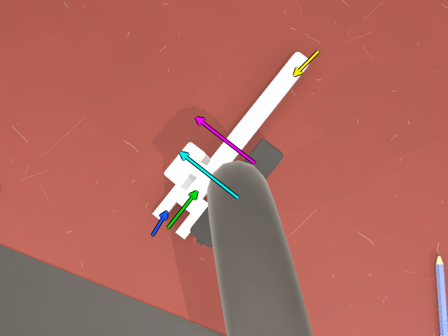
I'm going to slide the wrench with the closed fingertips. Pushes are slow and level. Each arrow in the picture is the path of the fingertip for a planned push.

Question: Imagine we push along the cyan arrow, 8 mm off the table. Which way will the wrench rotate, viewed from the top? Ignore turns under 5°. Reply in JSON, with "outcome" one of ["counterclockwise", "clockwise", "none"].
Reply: {"outcome": "clockwise"}
